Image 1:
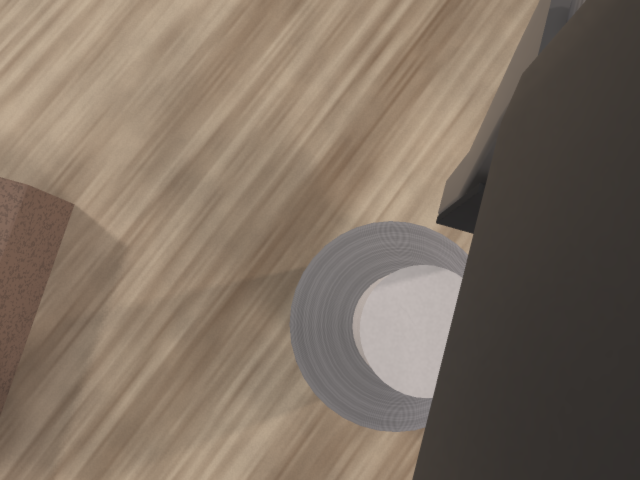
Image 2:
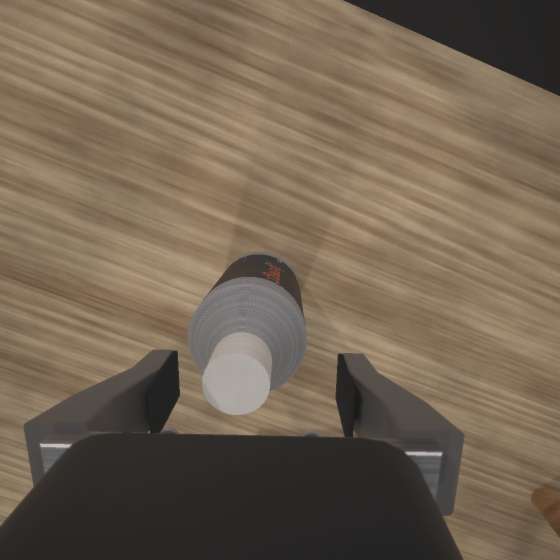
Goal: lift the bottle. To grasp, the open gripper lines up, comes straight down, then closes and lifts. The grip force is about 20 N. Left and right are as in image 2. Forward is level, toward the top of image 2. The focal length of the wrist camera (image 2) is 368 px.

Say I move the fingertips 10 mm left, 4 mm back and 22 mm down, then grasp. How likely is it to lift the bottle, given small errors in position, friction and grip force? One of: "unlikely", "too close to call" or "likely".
likely

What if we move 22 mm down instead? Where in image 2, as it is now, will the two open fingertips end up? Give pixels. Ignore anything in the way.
[192, 349] and [329, 352]

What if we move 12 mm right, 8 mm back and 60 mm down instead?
[231, 335] and [343, 337]

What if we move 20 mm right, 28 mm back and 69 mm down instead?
[248, 361] and [353, 363]

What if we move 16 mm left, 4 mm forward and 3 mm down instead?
[141, 360] and [297, 363]

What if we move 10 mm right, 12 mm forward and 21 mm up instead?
[188, 370] and [375, 374]

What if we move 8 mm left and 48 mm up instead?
[101, 457] and [332, 462]

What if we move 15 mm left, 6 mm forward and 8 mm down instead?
[148, 350] and [298, 353]

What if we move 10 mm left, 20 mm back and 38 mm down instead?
[182, 371] and [304, 374]
